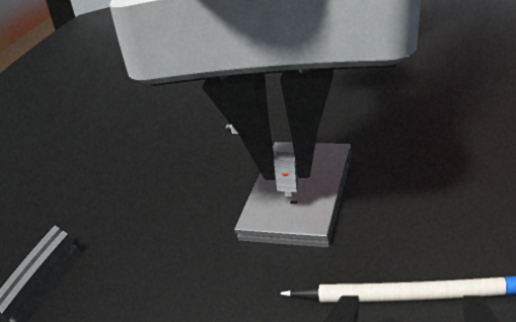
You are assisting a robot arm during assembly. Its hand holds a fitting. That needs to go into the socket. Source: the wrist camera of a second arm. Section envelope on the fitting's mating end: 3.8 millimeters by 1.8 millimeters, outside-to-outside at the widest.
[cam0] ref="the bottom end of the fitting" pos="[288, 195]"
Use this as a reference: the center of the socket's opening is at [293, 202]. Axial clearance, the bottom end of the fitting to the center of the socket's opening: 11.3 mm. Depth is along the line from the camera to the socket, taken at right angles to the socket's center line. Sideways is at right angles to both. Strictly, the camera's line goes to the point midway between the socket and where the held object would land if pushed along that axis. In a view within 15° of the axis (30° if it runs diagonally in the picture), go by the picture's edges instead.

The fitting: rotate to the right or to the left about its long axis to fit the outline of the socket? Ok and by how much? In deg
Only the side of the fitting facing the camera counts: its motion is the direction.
Can't tell exactly from this view: probably between 52 degrees left and 4 degrees right. A closer look or another angle would help.
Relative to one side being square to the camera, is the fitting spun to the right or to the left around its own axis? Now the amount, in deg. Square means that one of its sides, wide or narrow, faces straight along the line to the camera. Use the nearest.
Can't tell exactly from this view: somewhere between 46 degrees left and 9 degrees right. I'd look again from closer, or from another side.
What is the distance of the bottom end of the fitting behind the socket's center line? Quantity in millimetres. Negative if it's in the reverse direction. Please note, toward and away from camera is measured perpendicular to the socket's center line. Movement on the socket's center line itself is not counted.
-5.5
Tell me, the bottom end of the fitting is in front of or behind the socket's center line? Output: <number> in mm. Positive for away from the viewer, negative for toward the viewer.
-5.5
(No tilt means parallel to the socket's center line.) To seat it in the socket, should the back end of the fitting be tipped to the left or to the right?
left
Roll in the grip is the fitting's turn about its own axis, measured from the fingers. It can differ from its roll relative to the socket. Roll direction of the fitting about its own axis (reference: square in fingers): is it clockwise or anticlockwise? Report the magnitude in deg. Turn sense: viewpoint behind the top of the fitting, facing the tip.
Can't tell exactly from this view: probably between 30 degrees clockwise and 25 degrees anticlockwise. I'd look again from closer, or from another side.
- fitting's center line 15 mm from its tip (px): [286, 175]
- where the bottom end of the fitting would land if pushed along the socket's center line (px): [292, 209]
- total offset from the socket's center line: 5.9 mm
